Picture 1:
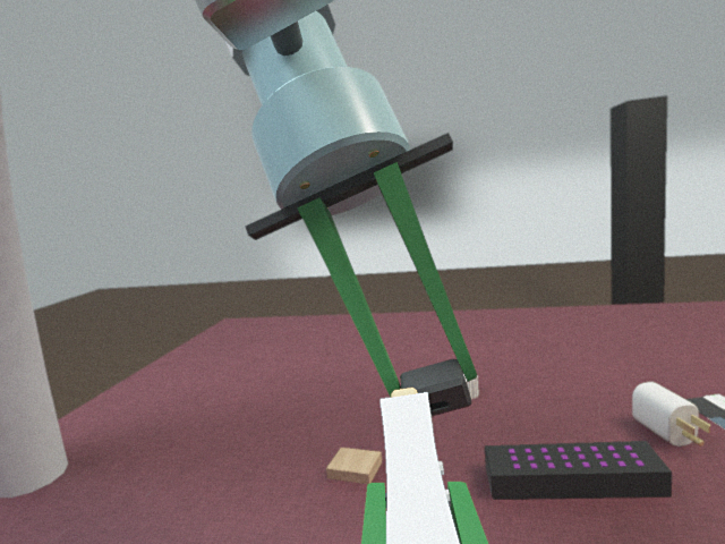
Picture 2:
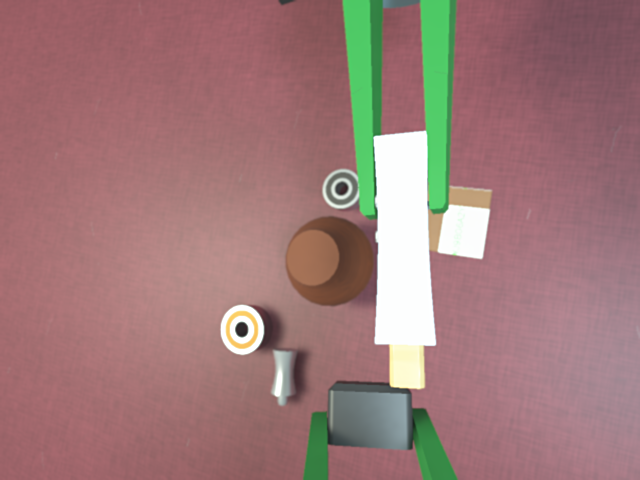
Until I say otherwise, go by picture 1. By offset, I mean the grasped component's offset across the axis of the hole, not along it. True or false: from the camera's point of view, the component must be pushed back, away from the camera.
True
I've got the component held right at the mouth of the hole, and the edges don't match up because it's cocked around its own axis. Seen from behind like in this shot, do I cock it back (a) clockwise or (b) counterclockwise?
b
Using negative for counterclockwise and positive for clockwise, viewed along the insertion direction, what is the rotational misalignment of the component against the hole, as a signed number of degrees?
+8°
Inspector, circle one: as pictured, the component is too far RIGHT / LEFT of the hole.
Left
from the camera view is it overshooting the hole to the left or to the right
to the left
